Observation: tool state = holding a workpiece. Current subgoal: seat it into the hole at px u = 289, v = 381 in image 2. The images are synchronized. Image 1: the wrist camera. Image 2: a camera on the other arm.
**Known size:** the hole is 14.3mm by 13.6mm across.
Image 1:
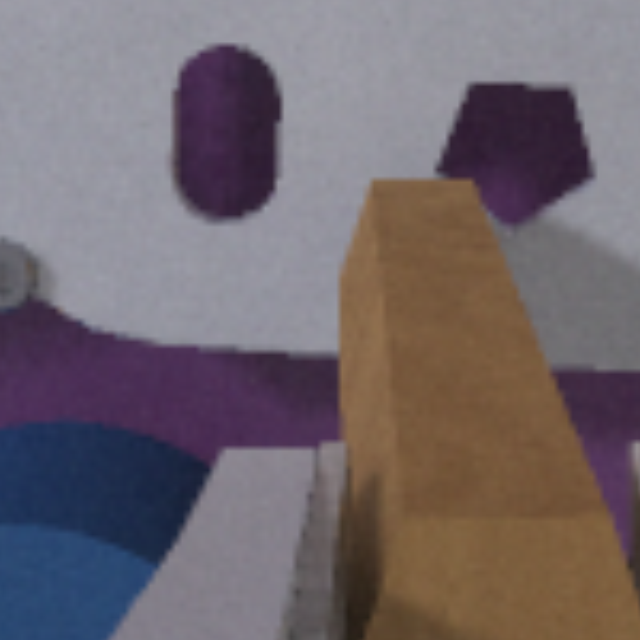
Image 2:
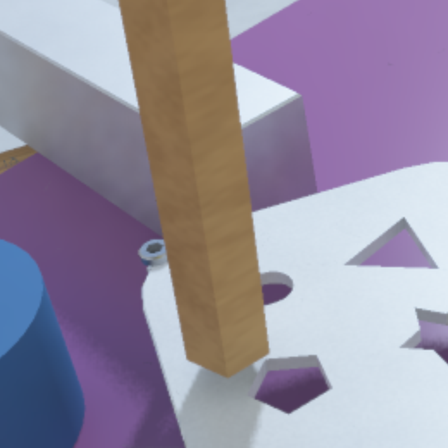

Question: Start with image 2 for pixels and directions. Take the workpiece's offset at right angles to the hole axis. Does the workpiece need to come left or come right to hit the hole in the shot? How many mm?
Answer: Right, 8.8 mm
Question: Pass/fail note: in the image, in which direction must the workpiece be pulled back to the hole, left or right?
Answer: Right
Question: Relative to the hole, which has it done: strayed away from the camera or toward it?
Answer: away
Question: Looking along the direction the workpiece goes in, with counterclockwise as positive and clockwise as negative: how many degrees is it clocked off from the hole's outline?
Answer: 3°
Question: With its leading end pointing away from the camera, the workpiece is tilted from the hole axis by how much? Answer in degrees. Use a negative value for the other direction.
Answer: +2
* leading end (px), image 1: (421, 247)
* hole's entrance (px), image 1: (517, 152)
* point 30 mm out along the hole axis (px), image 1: (530, 228)
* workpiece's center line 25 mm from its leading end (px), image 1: (434, 306)
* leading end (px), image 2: (228, 347)
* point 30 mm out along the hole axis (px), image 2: (261, 238)
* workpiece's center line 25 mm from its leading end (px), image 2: (209, 230)
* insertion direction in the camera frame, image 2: [0.15, 0.78, 0.61]
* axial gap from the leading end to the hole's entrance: 4.4 mm
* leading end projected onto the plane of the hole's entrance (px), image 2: (232, 366)
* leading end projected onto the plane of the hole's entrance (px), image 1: (422, 236)
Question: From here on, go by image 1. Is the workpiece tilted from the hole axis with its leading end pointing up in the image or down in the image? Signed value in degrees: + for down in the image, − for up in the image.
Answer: +3
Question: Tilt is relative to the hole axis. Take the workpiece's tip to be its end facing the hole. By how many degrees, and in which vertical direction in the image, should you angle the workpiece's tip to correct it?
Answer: 3° up
